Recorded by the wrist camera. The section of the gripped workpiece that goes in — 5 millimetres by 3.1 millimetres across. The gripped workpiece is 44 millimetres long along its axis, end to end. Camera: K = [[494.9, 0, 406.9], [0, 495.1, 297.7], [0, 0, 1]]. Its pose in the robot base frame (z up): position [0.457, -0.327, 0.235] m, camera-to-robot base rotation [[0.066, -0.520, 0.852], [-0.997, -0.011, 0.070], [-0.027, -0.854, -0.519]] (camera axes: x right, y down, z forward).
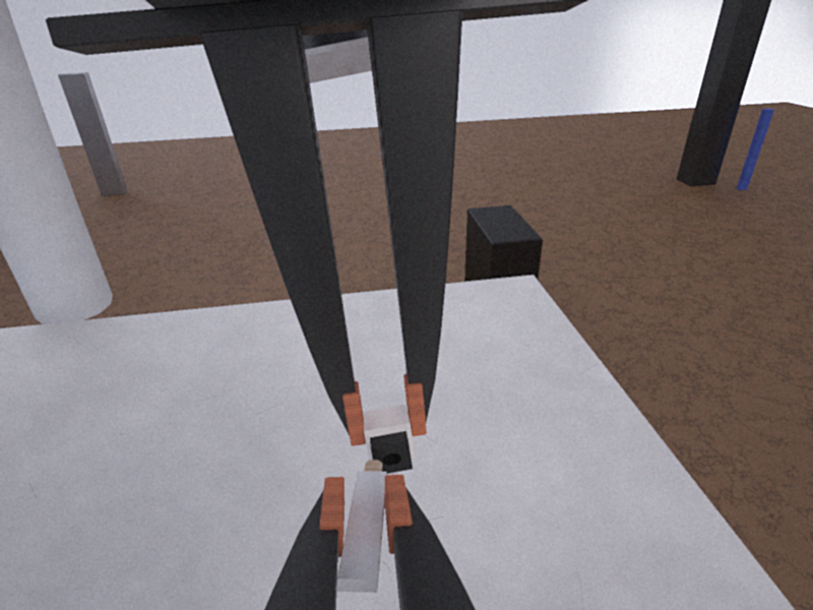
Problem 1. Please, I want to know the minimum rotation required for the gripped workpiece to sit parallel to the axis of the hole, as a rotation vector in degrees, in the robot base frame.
[2, 2, 6]

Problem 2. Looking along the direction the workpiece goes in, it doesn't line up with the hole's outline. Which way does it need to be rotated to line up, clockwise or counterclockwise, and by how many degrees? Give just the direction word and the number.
counterclockwise 9

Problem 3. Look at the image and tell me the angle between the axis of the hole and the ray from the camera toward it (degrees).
31

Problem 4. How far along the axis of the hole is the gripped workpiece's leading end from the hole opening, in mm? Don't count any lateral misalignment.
1.8 mm

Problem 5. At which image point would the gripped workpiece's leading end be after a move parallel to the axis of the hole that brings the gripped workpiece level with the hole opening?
(373, 461)

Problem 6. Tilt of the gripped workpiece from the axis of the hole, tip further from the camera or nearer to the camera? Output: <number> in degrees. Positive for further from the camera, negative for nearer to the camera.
-1

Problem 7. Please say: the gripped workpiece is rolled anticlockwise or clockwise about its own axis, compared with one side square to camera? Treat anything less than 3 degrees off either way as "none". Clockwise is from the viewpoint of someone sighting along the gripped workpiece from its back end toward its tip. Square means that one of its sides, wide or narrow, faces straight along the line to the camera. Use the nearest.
Anticlockwise

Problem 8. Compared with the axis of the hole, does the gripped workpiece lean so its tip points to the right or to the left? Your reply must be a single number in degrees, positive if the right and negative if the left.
7

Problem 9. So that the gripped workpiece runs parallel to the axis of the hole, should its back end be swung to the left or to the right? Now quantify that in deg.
7 degrees right

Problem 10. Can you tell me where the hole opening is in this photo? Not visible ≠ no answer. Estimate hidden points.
(392, 459)

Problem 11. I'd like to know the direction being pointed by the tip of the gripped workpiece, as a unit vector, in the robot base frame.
[0.95, 0.06, -0.30]

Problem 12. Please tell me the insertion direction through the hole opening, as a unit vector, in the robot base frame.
[0.93, 0.17, -0.32]

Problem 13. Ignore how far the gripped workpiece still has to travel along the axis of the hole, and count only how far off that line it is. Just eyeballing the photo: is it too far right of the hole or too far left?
It's too far left.

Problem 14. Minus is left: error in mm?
-5.5 mm

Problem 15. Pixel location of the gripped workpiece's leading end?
(373, 464)
